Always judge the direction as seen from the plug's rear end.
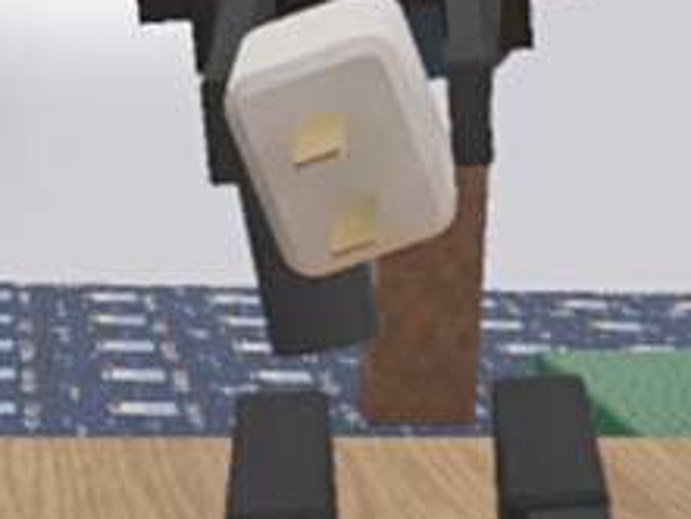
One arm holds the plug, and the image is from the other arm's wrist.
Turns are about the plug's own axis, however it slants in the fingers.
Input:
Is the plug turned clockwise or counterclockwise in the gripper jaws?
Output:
Clockwise
